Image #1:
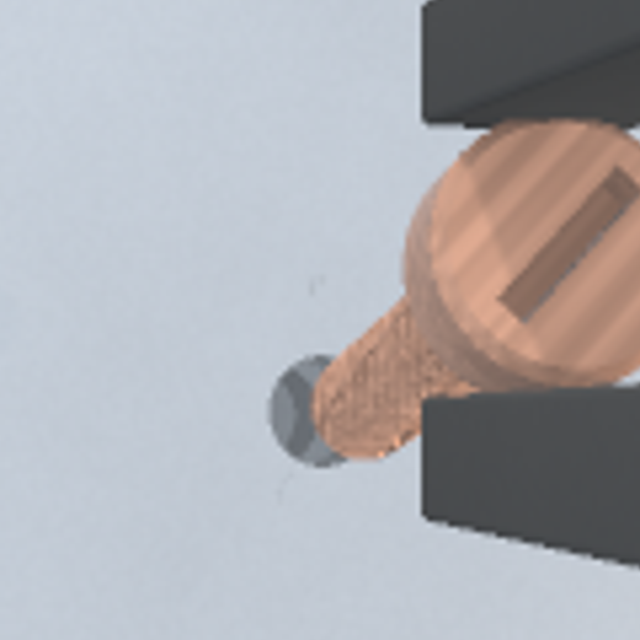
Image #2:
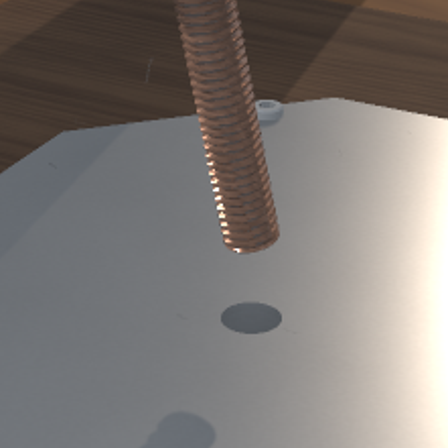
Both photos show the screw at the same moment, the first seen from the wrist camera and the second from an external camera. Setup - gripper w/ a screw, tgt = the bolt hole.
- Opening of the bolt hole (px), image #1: (322, 411)
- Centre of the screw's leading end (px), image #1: (361, 409)
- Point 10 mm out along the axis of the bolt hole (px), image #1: (361, 409)
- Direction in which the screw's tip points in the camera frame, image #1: [-0.15, 0.18, 0.97]
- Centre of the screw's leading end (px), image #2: (252, 239)
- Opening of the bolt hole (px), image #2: (251, 317)
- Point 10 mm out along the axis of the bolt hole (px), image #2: (252, 254)
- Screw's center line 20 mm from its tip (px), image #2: (226, 108)
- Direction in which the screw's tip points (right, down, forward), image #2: [0.16, 0.88, 0.45]
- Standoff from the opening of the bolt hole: 13 mm
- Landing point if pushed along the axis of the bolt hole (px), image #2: (251, 321)
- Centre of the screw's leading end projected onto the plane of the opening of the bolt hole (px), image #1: (310, 412)
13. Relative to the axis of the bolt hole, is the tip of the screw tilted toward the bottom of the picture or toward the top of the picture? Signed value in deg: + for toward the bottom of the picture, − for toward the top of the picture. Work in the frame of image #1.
10.3
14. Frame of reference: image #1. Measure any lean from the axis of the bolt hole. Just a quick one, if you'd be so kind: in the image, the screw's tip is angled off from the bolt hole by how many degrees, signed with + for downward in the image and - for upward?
+10.3°
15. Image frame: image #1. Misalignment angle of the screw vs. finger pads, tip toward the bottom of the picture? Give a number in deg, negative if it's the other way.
10.1
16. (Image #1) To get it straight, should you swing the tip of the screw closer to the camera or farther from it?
closer
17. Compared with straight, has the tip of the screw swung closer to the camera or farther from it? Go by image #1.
farther
